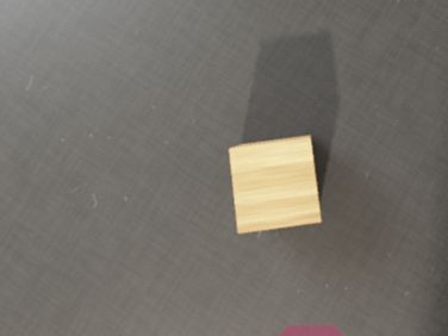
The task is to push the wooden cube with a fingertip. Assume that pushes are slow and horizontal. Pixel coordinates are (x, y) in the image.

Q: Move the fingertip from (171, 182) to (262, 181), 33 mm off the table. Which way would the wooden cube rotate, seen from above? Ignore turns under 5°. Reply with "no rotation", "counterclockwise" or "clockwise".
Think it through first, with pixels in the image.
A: In the image, it goes mostly right.
The center of mass is at (277, 179).
The push's line passes through the center of mass.
Pushing right, through the center of mass, slides it with almost no turn.
Answer: no rotation
